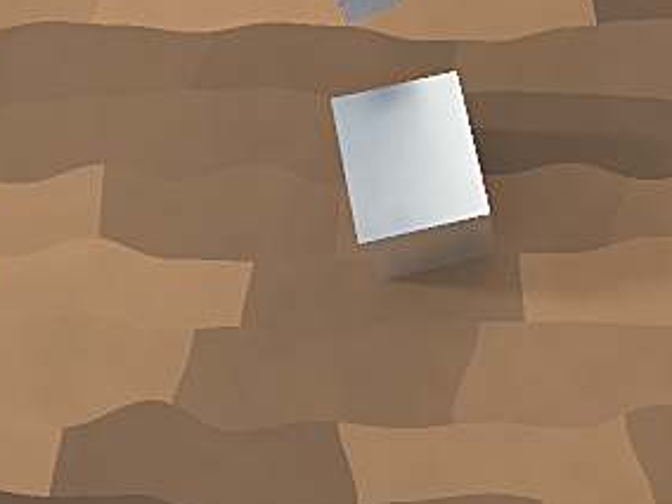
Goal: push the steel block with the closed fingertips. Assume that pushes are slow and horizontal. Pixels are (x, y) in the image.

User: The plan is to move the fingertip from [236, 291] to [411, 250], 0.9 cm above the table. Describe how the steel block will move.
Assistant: It slides, and turns counterclockwise by about 30° (seen from above).
